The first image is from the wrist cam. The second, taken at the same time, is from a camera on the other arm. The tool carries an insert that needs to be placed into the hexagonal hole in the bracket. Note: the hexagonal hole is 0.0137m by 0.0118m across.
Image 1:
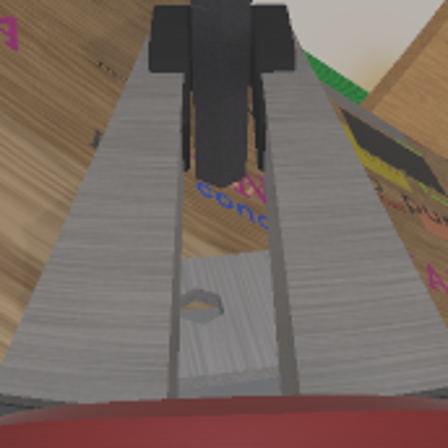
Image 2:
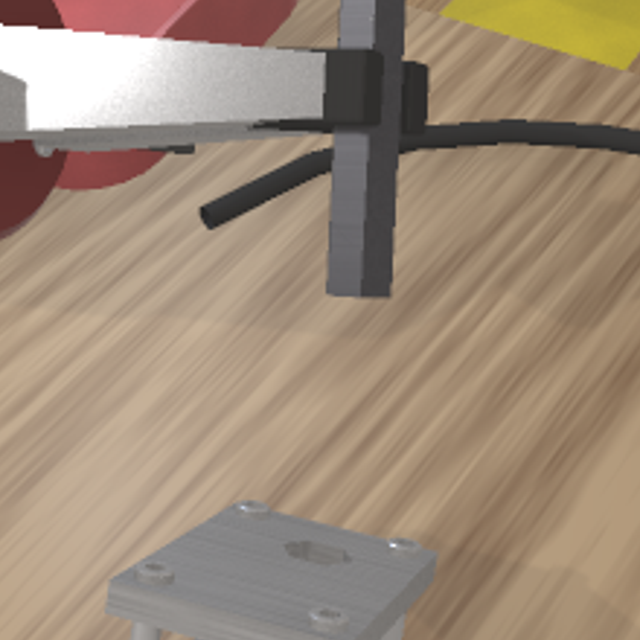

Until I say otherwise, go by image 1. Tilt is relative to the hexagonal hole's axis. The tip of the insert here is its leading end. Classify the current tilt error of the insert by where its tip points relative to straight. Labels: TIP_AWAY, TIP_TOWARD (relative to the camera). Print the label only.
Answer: TIP_AWAY
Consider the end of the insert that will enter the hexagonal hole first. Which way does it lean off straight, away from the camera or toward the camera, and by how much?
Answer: Away from the camera, 8°
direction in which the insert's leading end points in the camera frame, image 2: [-0.05, 1.00, 0.08]
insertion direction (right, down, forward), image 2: [-0.16, 0.97, 0.19]
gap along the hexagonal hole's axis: 0.049 m
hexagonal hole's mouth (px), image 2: (317, 552)
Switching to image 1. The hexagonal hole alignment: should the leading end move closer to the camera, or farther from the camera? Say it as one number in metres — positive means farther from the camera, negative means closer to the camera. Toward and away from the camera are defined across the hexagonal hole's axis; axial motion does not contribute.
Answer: -0.002
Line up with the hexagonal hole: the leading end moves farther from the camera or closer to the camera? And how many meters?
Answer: closer, 0.002 m
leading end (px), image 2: (358, 296)
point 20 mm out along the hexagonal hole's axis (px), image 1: (202, 257)
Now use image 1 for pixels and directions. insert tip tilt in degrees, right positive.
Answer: 2
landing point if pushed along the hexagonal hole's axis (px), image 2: (315, 558)
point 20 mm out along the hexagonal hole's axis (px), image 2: (334, 448)
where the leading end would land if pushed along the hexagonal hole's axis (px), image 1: (212, 302)
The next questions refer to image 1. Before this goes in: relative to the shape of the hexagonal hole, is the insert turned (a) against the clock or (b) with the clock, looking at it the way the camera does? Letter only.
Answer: b
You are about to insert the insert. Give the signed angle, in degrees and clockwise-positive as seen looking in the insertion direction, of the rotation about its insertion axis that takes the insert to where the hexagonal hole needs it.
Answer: -10°
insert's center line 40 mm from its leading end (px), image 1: (220, 26)
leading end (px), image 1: (220, 168)
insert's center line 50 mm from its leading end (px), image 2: (372, 7)
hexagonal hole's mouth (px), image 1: (199, 305)
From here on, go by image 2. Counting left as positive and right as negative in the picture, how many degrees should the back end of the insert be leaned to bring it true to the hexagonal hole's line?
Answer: -6°
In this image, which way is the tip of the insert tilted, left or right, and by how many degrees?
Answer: Right, 6 degrees
